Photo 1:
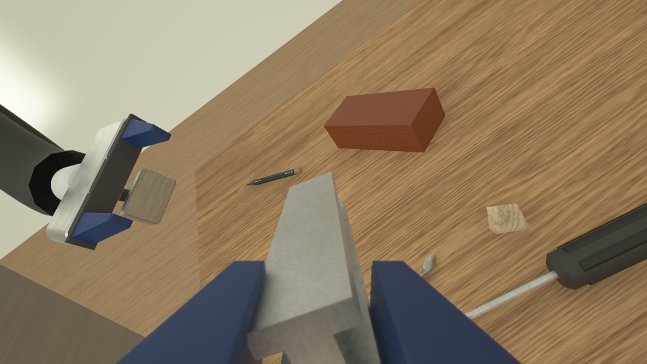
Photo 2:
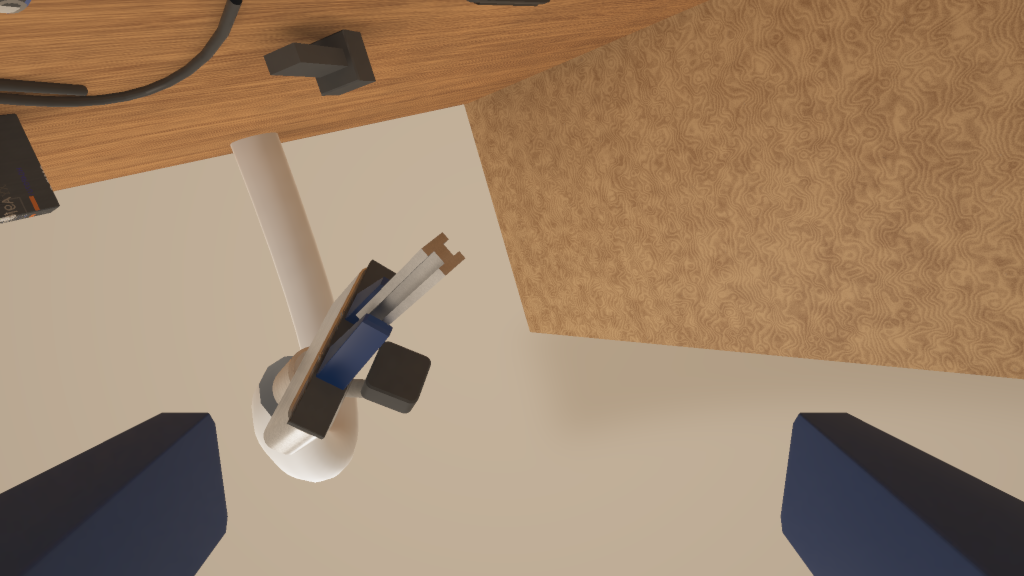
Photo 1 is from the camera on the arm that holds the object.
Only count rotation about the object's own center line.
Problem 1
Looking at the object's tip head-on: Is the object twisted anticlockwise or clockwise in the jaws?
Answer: clockwise
